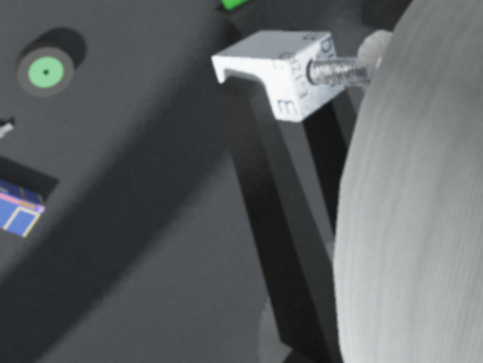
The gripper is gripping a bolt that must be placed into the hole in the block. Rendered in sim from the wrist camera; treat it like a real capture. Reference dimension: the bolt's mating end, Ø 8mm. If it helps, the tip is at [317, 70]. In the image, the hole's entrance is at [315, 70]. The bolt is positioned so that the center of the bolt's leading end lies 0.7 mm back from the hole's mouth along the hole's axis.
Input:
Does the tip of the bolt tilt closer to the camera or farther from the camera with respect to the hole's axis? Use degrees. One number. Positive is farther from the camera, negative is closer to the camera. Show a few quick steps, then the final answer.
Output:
If it were straight, the bolt would be seen about 47° from end-on
It's seen about 56° from end-on
Its tail end leans 56 - 47 = 9° farther from the camera, so its tip points closer to the camera
=> -9
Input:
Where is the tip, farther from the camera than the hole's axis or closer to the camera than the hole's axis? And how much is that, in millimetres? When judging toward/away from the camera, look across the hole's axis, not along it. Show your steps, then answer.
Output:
Tip at [317, 70], hole at [315, 70]
Gap along the axis ≈ 0.7 mm
Pushed straight in, it lands at [315, 70]
Its miss has a component of 0.0 px closer to the camera
Scale that way ≈ 2.31 px/mm
Offset = 0.0 / 2.31 = 0.0 mm
=> 0.0 mm
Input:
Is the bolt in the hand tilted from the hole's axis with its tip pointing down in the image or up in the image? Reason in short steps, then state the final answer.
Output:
Tip at [317, 70]
10 mm back along its center line: [346, 71]
If it were straight, that would be at [343, 72]
The difference has a component of 1.6 px up in the image
At about 3.51 px/mm, that's 1.6 / 3.51 = 0.5 mm
Its tail end leans asin(0.5 / 10) = 3° that way, so its tip points down in the image
=> down
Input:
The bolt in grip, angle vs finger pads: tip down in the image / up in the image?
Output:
down
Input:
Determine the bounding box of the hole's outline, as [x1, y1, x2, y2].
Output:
[305, 55, 326, 86]
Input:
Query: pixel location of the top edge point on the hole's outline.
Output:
[317, 55]
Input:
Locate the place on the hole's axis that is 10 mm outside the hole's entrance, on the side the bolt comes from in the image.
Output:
[341, 72]
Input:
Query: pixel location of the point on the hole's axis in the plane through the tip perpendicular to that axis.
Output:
[317, 70]
